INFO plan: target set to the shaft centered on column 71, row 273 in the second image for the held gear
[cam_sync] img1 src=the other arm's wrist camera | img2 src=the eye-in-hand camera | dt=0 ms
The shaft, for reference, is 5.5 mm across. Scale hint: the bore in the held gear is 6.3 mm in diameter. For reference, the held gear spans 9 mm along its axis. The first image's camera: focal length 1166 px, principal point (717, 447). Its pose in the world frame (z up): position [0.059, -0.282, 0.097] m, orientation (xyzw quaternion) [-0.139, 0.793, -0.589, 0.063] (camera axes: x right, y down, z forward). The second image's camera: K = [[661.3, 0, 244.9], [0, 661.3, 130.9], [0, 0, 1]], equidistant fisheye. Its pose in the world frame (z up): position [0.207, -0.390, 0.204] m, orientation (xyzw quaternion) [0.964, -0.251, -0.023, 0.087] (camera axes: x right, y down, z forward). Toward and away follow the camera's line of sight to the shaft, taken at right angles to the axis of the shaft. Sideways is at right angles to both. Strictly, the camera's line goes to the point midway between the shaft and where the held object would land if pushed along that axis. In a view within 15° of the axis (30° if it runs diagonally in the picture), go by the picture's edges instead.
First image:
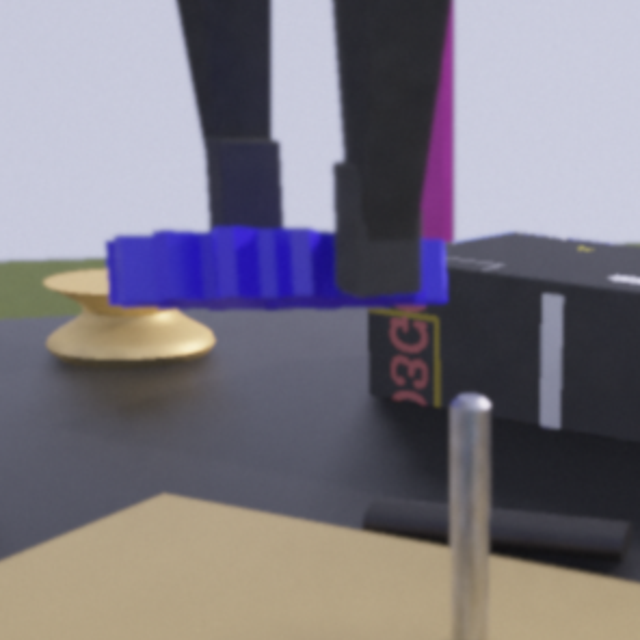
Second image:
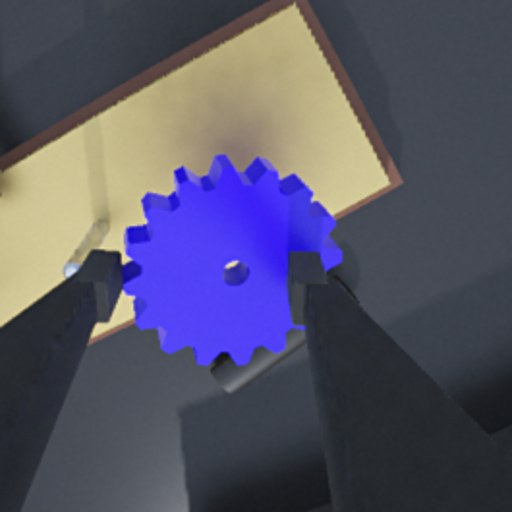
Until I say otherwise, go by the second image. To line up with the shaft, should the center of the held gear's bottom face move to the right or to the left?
Left
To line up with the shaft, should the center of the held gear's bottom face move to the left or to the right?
Left
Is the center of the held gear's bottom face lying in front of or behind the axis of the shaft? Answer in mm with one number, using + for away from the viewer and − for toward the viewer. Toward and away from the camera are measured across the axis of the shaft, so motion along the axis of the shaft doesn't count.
-22.6
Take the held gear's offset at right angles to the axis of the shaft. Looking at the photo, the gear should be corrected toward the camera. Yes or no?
No
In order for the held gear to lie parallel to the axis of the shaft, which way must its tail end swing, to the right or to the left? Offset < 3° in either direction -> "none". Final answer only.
Left
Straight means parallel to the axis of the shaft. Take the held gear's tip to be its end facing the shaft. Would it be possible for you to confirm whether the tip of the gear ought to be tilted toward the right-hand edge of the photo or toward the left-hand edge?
It ought to be tilted toward the right-hand edge.
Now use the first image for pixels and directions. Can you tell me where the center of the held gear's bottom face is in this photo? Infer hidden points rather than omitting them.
(286, 304)
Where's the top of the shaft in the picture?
(470, 397)
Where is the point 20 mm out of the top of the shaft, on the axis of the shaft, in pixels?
(470, 256)
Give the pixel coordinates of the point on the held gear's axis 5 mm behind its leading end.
(284, 272)
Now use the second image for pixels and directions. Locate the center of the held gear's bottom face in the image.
(227, 255)
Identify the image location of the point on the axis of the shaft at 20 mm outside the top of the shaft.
(50, 307)
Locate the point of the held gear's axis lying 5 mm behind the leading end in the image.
(231, 265)
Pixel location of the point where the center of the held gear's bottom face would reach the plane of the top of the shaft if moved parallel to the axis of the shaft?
(228, 245)
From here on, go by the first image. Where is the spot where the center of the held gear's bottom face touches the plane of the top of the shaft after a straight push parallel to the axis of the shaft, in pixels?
(288, 347)
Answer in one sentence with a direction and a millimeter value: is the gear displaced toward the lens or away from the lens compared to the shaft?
It is displaced 31.4 mm away from the lens.
